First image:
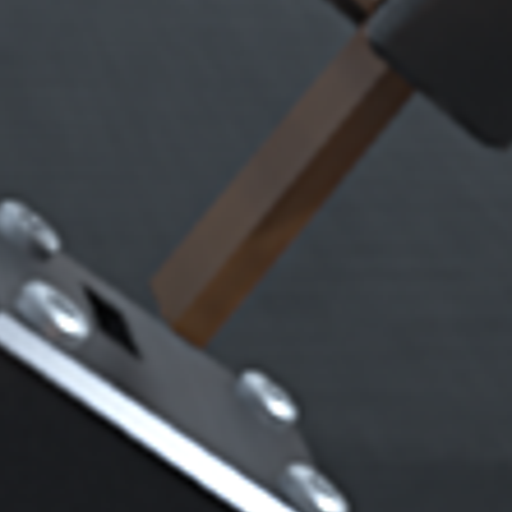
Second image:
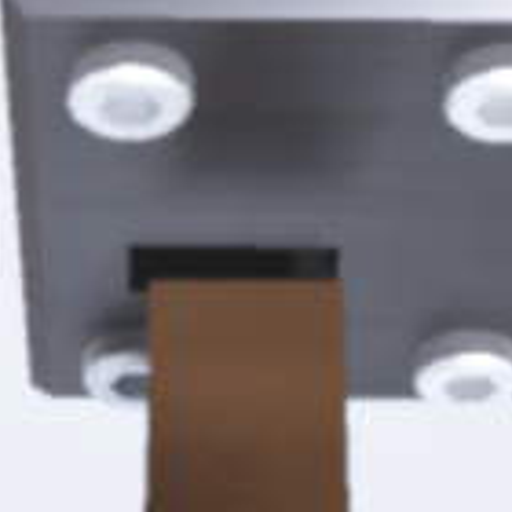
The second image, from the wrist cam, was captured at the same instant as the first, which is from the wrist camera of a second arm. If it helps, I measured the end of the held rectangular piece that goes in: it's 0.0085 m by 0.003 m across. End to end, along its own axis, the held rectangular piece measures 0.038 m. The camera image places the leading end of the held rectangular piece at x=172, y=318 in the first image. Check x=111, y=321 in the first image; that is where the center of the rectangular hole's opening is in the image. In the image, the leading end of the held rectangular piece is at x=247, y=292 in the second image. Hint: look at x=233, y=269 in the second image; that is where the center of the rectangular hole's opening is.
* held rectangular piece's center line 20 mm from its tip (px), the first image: x=349, y=105
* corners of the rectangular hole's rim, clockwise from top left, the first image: x=79, y=280, x=122, y=310, x=143, y=363, x=98, y=331
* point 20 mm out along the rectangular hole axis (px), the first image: x=287, y=107
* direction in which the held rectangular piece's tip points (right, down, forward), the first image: [-0.63, 0.77, 0.08]
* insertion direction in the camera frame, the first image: [-0.63, 0.77, 0.08]
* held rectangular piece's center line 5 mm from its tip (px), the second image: x=247, y=405
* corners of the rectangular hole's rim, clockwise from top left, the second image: x=127, y=245, x=340, y=246, x=336, y=293, x=128, y=292
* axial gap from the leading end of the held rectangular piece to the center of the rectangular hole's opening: 2.9 mm
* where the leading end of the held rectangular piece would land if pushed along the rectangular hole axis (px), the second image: x=247, y=231
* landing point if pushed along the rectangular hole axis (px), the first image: x=147, y=348
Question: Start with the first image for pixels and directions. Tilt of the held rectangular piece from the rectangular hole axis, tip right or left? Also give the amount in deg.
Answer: 0.0°
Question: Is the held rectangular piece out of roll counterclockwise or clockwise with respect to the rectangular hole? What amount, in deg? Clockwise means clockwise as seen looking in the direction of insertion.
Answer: counterclockwise, 0.7°
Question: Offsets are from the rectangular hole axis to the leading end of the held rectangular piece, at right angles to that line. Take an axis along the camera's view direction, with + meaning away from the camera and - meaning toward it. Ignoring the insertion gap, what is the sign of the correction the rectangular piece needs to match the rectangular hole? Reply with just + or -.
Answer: -
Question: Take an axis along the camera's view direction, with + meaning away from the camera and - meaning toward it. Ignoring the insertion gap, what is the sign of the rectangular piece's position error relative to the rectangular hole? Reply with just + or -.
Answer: +
